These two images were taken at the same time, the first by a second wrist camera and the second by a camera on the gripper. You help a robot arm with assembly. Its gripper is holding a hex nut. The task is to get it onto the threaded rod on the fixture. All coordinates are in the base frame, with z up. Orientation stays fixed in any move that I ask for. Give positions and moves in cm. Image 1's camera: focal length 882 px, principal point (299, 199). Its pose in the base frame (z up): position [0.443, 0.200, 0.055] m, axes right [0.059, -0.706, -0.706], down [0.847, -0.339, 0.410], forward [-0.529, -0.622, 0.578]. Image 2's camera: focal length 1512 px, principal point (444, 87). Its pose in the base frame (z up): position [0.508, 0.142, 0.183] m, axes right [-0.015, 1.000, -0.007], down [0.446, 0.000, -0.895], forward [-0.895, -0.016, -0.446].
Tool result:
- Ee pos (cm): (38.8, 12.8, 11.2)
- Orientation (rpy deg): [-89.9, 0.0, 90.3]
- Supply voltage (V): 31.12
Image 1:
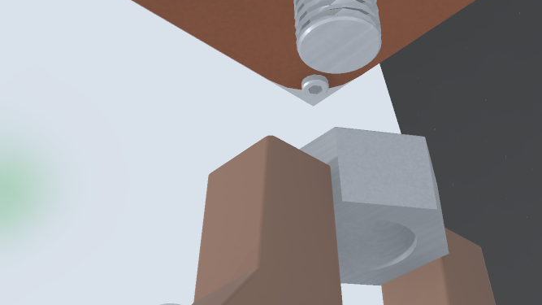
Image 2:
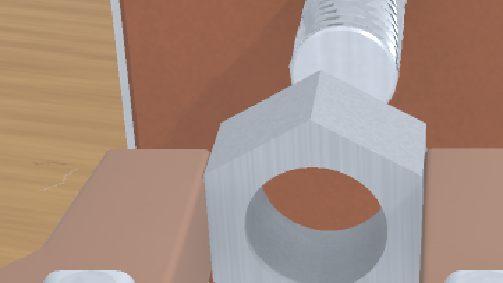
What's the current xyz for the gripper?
(38.8, 12.8, 11.2)

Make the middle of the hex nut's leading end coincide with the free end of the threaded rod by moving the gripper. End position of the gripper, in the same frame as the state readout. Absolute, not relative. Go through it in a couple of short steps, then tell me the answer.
Now at (38.8, 12.8, 11.2)
Move by (-2.1, 0.0, 0.0)
x: 38.8 - 2.1 = 36.7
y: 12.8 + 0.0 = 12.8
z: 11.2 + 0.0 = 11.2
Answer: (36.7, 12.8, 11.2)
